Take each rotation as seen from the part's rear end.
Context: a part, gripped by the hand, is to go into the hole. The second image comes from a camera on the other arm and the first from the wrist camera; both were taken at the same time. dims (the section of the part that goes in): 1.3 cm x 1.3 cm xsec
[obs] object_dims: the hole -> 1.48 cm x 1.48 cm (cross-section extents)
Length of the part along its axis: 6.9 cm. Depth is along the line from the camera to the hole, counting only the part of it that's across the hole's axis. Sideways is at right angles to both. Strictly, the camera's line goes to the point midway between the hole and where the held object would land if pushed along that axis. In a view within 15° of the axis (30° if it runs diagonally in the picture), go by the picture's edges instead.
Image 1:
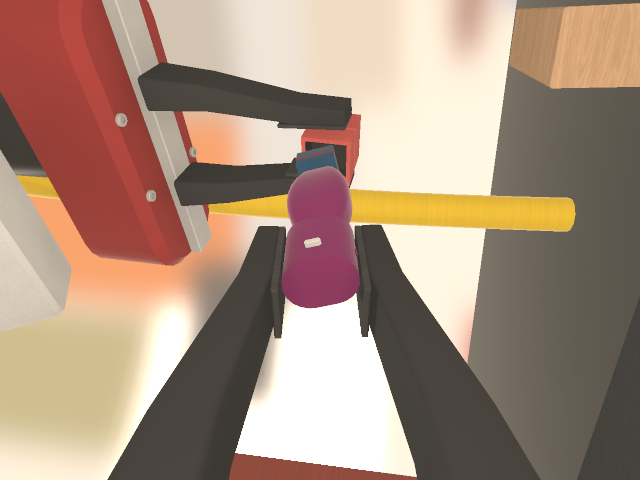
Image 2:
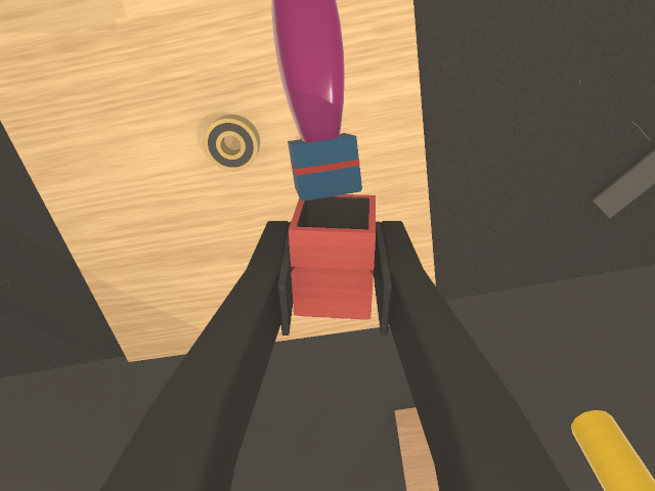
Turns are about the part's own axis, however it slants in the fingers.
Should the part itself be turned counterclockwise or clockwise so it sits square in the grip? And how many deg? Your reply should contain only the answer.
14 degrees clockwise
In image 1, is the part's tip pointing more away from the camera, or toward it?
Away
